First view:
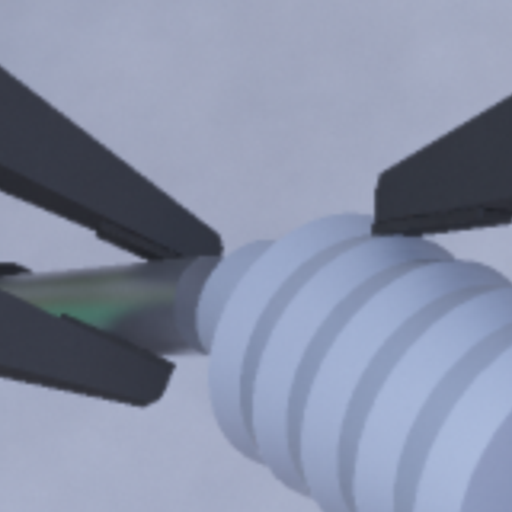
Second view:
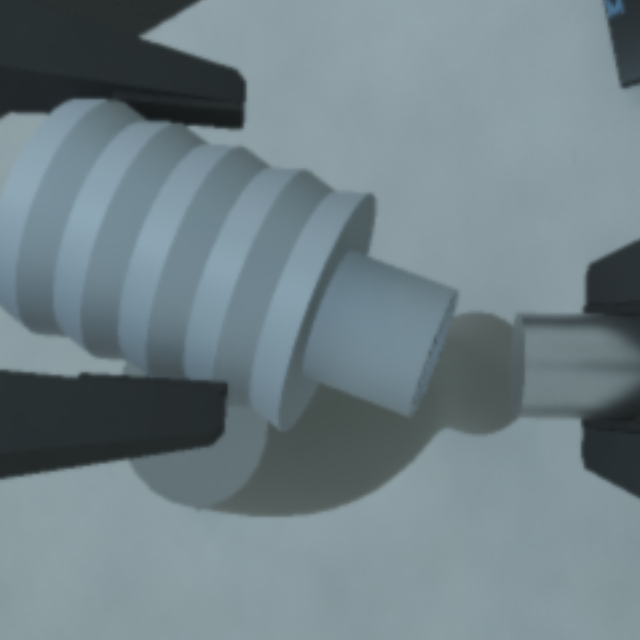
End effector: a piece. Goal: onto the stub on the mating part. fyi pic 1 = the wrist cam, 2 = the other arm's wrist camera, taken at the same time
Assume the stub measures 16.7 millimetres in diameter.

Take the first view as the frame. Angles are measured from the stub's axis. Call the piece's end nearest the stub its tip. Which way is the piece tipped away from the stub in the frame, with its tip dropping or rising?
rising
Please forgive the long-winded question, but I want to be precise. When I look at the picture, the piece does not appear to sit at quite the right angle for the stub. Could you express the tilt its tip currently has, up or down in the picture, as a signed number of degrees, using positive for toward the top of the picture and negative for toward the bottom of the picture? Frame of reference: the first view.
+21.0°
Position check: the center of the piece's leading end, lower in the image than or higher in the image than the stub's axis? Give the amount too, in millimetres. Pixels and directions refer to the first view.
0 mm
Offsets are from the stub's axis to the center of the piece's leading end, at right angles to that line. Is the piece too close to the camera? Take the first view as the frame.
Yes.
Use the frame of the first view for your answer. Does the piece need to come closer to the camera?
No.
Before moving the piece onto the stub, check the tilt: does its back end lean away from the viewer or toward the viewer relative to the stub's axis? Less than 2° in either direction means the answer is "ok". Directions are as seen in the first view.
toward
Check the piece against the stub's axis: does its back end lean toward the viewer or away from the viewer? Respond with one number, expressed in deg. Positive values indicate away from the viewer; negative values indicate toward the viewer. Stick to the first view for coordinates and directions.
-3.6
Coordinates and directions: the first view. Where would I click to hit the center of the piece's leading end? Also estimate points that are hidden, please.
(252, 304)
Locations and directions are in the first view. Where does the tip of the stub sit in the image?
(214, 305)
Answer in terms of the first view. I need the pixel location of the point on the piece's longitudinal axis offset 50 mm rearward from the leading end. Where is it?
(477, 433)
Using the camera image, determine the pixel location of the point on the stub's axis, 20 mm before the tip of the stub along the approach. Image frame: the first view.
(295, 301)
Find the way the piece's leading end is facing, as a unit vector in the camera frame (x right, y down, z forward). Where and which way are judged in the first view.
[-0.47, -0.37, 0.80]
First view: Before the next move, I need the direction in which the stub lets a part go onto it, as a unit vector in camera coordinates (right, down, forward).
[-0.54, -0.01, 0.84]
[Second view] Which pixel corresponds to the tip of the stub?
(517, 365)
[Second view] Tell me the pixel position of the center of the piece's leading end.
(435, 354)
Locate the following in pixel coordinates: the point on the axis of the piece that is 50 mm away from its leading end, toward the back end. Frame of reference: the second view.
(144, 243)
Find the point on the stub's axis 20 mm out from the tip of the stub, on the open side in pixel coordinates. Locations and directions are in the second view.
(390, 362)
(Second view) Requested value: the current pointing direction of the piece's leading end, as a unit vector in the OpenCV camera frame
[0.93, 0.36, -0.12]
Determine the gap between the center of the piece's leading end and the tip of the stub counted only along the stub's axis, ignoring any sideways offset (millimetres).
13 mm
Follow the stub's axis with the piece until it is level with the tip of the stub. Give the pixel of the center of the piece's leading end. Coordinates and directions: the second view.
(519, 355)
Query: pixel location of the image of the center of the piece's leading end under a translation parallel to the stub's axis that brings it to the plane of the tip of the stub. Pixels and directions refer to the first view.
(200, 306)
